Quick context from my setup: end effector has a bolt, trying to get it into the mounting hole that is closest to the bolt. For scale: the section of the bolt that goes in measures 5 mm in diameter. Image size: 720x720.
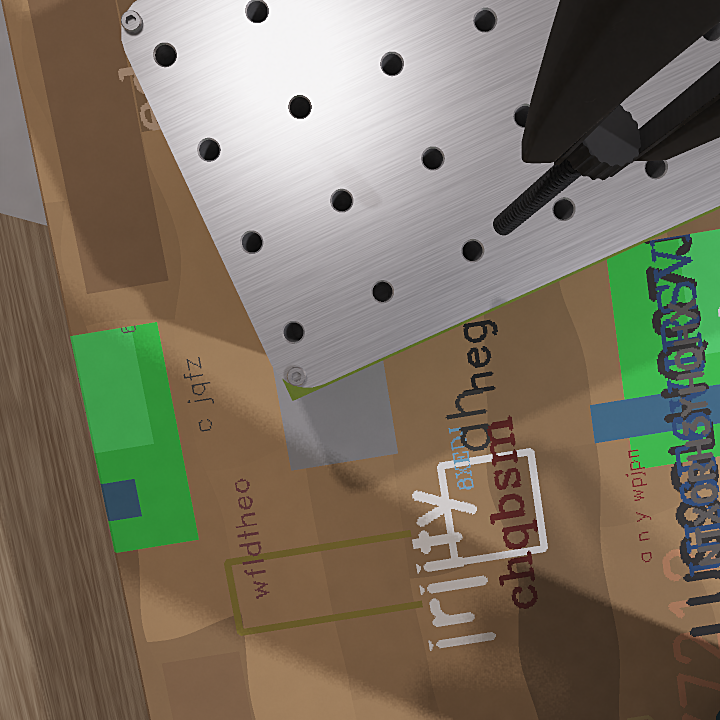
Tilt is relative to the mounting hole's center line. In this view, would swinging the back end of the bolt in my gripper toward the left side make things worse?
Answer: No

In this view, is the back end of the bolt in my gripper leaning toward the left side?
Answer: No

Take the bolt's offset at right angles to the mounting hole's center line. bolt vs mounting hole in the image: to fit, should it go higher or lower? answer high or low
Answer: low

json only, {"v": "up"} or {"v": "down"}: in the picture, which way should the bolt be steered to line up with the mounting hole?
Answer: {"v": "down"}

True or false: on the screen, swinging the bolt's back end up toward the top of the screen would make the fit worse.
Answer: True
